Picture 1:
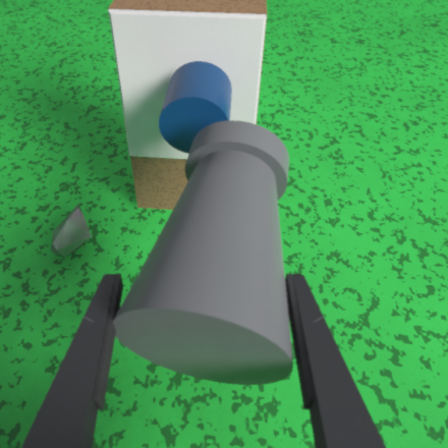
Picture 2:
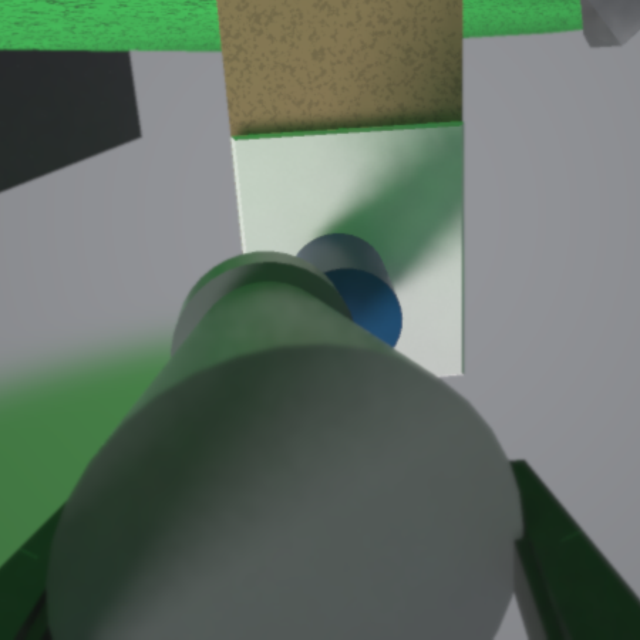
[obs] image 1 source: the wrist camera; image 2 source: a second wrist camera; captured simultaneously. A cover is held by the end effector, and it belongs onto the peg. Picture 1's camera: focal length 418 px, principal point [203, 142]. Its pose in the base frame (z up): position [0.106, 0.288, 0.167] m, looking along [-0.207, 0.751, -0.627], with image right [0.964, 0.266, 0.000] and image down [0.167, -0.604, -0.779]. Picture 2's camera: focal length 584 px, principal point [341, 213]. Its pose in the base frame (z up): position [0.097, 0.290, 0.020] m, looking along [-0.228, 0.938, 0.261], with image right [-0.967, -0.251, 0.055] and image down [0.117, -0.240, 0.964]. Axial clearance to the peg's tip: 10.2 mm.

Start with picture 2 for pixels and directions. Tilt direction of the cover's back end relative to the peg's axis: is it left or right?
Right
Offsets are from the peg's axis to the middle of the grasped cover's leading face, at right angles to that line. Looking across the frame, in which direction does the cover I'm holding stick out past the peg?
To the left.
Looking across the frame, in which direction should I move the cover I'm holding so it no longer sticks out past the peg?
To the right.
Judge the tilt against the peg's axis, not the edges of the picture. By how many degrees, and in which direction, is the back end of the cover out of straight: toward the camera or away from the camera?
6.7°, toward the camera
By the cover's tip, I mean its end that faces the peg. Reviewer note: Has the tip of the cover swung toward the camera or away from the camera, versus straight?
The tip has swung 6.7° away from the camera.
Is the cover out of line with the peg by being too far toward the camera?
Yes
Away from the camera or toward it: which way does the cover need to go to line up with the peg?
away
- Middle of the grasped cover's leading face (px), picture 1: [239, 156]
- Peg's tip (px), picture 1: [193, 127]
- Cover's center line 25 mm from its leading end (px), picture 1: [227, 216]
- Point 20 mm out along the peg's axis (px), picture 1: [187, 164]
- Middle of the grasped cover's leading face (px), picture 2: [263, 333]
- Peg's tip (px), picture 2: [344, 323]
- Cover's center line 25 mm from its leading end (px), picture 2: [272, 388]
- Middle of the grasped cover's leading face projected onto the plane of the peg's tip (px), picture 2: [266, 312]
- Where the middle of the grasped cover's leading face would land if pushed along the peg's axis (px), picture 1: [239, 138]
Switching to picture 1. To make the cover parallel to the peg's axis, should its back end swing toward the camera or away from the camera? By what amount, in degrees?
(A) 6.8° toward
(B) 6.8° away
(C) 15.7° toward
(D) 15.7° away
A
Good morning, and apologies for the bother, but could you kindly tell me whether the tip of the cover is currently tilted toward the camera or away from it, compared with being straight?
Toward
